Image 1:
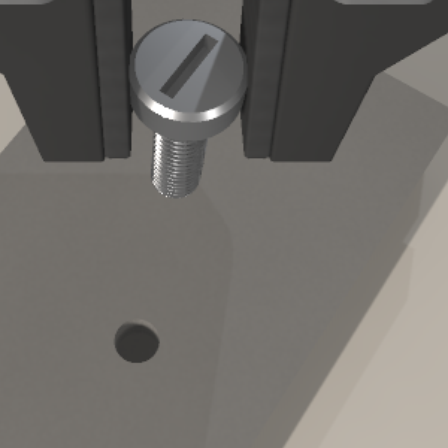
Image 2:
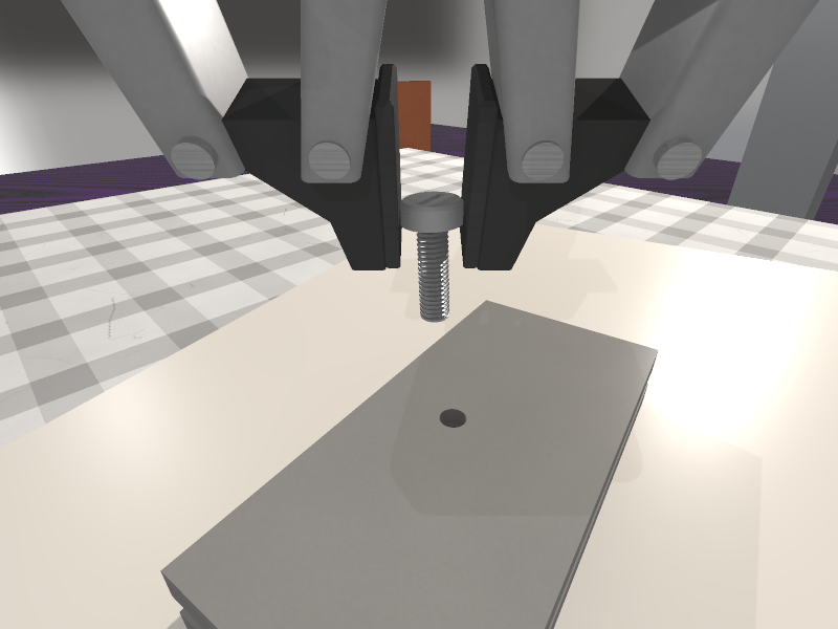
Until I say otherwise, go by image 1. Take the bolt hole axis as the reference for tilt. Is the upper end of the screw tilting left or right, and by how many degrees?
Right, 2 degrees

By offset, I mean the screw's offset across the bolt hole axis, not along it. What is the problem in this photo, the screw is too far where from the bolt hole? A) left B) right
B

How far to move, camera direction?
8 mm toward the camera.

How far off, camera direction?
8 mm too far from the camera.
